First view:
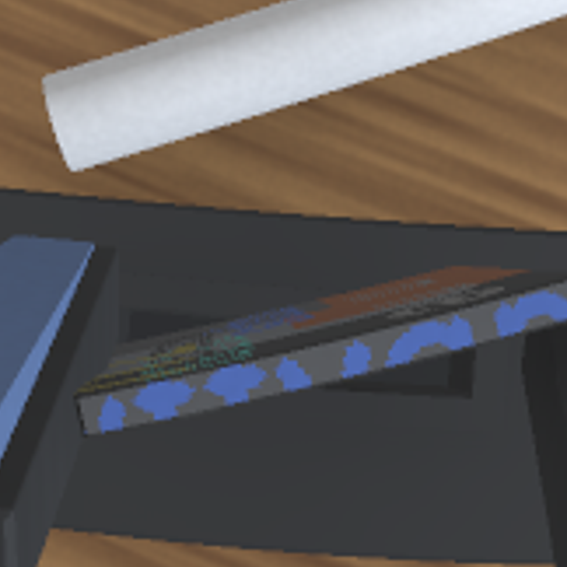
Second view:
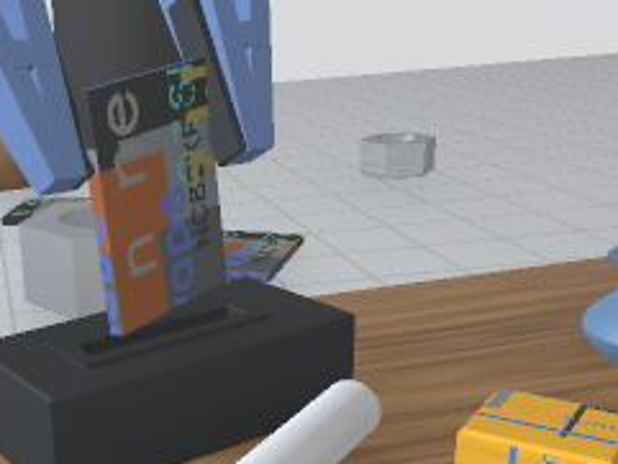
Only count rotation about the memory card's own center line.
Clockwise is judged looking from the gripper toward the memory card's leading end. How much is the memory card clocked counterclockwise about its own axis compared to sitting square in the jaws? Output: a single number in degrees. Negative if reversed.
18
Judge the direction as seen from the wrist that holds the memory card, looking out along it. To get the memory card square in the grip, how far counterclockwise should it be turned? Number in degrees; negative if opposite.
-18
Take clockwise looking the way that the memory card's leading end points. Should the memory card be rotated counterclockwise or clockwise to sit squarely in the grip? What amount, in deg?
18° clockwise
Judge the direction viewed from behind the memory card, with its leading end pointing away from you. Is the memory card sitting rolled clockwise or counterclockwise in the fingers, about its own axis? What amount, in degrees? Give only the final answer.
18° counterclockwise
